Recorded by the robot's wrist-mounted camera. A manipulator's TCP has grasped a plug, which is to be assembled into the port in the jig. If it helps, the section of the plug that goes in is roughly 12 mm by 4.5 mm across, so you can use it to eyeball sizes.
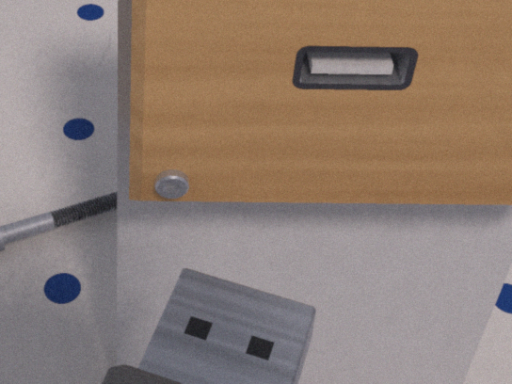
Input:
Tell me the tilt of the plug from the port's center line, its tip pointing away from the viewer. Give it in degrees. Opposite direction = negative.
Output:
7
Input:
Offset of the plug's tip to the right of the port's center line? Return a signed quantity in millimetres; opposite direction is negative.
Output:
-15
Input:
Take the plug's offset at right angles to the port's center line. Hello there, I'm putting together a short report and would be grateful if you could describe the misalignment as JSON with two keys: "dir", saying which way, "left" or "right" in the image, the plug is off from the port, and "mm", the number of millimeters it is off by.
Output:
{"dir": "left", "mm": 15}
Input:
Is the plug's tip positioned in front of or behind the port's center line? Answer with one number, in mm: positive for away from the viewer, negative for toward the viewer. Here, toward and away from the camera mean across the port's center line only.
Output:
-6
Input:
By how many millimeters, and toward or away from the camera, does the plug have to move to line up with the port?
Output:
6 mm away from the camera.
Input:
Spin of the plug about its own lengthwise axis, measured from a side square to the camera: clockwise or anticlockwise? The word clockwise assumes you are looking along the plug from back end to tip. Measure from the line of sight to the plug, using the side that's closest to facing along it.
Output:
Anticlockwise
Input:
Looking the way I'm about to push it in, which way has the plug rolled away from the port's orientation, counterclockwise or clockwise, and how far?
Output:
Counterclockwise, 2°.
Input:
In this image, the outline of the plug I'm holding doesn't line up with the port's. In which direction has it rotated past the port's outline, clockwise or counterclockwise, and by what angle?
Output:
Counterclockwise, 2°.
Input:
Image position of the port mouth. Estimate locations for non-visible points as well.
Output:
(354, 68)
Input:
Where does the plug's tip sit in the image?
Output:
(247, 301)
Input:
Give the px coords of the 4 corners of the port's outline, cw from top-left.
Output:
(304, 51), (411, 53), (403, 84), (299, 83)
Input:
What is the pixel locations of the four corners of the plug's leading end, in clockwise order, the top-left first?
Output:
(183, 265), (317, 305), (312, 337), (182, 297)
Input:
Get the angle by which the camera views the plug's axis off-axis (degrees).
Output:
53 degrees
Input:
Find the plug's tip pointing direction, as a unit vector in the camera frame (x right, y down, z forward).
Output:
[0.35, -0.56, 0.75]
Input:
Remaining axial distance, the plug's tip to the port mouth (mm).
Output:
34 mm
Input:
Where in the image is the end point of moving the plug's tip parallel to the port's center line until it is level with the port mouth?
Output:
(223, 51)
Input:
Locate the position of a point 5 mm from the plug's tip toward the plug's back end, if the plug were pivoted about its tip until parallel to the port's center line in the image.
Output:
(252, 352)
